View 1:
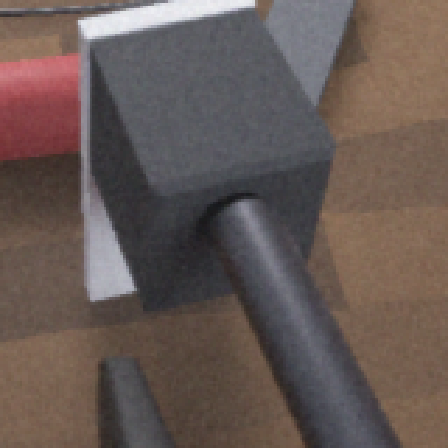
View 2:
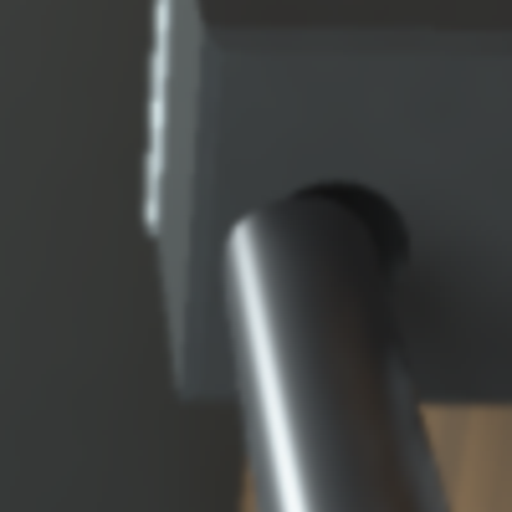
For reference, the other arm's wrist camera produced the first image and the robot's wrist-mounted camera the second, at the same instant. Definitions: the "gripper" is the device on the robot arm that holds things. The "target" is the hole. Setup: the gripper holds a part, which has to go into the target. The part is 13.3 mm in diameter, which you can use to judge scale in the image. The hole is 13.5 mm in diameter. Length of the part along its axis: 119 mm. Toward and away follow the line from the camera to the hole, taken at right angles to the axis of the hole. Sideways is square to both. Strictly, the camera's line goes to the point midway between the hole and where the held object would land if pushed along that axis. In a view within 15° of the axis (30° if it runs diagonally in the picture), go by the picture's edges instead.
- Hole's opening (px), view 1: [230, 216]
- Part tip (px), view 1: [242, 223]
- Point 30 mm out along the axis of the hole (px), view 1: [295, 351]
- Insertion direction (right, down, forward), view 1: [-0.21, -0.71, 0.67]
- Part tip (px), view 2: [299, 267]
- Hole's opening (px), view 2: [332, 252]
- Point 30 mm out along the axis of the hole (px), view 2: [375, 404]
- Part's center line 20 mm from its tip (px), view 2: [321, 367]
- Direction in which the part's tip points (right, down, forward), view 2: [0.05, -0.48, 0.87]
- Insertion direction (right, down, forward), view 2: [0.04, -0.48, 0.87]
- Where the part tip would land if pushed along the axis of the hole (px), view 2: [294, 248]
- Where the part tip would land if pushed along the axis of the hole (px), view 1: [234, 205]
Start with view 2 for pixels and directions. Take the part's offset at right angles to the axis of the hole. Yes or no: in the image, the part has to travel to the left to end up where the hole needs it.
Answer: No
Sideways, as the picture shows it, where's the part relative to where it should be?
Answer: Too far left
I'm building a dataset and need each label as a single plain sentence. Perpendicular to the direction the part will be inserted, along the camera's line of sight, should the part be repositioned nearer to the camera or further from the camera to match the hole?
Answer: It should be repositioned further from the camera.
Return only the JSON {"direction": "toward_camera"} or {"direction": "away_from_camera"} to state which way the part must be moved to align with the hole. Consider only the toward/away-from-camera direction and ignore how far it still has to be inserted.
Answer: {"direction": "away_from_camera"}
